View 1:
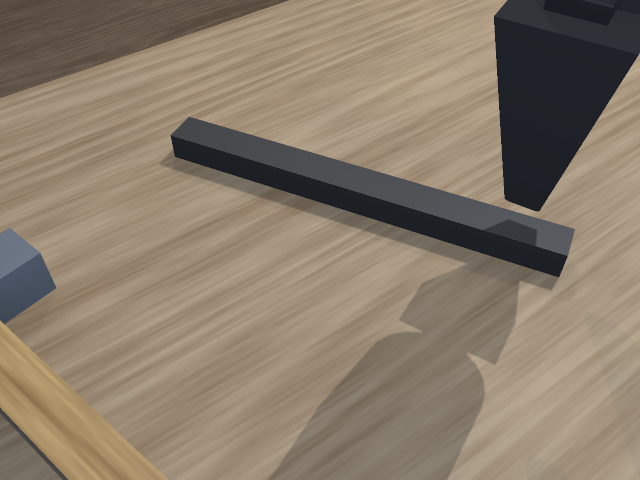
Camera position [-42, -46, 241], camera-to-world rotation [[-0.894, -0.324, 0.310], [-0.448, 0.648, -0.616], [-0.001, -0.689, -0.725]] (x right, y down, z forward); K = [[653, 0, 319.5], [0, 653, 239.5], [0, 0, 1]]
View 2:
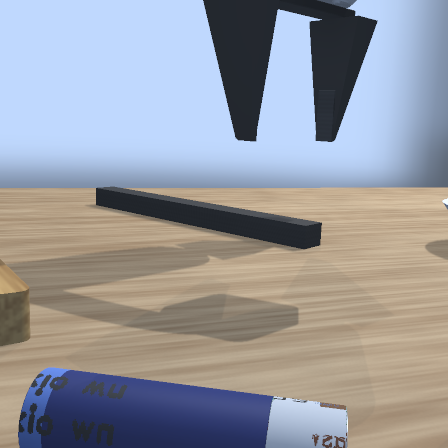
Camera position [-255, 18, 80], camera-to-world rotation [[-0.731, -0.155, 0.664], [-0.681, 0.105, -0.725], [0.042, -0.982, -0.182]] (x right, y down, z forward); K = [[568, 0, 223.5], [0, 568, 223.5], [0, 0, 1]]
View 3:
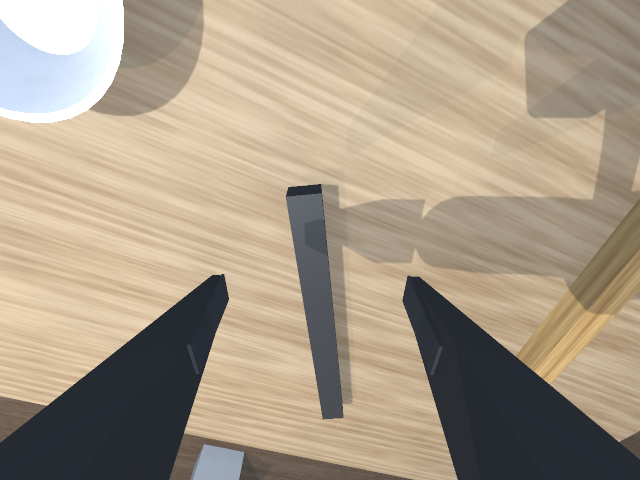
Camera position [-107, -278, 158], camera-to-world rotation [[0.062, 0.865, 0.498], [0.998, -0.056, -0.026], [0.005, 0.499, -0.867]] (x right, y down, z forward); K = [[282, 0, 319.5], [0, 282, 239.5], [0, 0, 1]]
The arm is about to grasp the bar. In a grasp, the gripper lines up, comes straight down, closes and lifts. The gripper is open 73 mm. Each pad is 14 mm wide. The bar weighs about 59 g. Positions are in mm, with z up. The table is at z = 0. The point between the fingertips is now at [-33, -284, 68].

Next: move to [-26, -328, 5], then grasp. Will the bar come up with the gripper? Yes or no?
No
